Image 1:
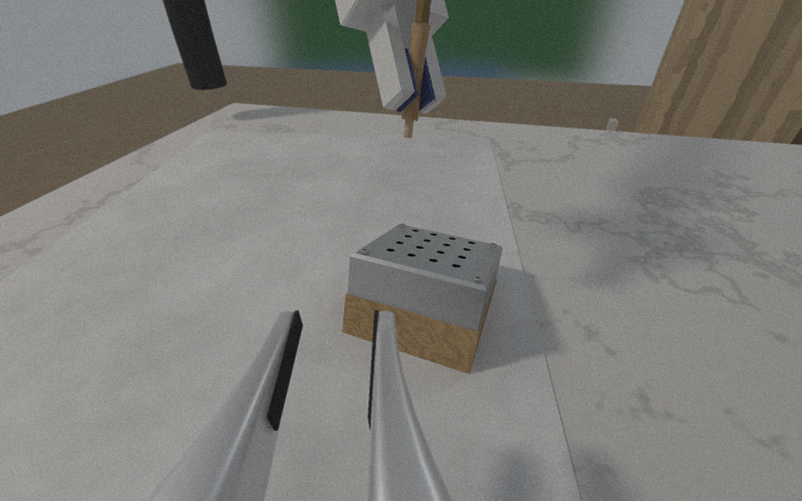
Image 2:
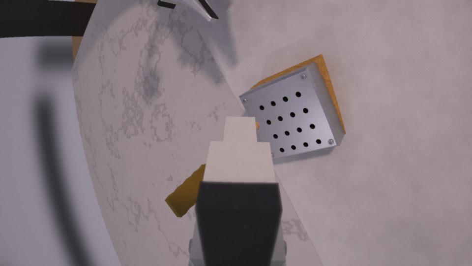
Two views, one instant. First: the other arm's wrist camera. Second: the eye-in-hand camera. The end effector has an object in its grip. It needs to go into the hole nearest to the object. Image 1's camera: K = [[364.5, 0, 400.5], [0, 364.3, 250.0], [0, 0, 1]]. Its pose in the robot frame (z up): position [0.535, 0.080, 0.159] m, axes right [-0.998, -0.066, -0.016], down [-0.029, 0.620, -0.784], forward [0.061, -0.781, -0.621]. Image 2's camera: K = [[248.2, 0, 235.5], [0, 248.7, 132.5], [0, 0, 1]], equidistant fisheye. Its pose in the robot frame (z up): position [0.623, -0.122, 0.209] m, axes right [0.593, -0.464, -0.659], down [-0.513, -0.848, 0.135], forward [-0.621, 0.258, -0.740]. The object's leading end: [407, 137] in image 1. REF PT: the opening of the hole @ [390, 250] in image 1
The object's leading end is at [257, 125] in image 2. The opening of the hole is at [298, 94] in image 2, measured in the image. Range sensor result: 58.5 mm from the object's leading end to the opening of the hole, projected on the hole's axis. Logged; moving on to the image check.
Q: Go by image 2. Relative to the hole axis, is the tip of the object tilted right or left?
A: left

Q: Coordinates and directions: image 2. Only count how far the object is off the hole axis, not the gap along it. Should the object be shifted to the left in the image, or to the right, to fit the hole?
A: It should be shifted to the right.

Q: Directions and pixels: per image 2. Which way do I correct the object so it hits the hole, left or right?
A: right

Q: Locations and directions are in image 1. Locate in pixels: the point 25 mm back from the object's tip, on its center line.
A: [414, 80]

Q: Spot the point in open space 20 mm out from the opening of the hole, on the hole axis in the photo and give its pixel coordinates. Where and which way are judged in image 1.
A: [394, 214]

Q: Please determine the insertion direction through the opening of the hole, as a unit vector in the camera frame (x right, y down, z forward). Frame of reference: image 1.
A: [-0.10, 0.93, 0.36]

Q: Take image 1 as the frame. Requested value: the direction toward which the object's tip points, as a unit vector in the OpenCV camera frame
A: [-0.12, 0.94, 0.31]

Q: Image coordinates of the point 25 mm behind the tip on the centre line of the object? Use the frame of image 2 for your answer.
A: [234, 147]

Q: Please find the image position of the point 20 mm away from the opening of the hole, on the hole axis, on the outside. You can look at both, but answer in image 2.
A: [288, 103]

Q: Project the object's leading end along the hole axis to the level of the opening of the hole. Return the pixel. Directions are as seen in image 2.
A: [293, 93]

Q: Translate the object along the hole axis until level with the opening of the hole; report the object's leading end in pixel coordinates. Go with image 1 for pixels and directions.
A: [395, 252]
